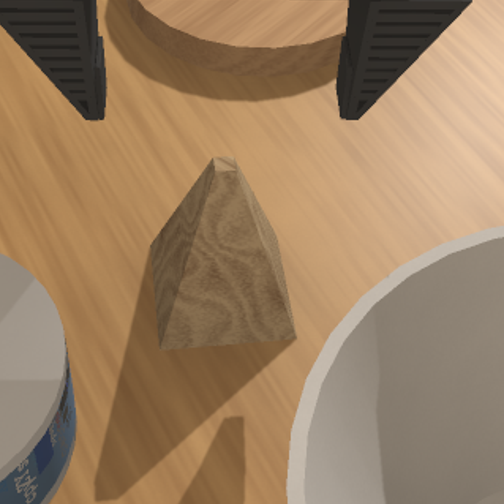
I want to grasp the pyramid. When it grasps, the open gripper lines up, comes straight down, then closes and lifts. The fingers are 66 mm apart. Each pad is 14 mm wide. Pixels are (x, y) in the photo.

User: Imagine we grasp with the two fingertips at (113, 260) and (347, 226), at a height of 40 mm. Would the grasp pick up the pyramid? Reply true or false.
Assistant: false
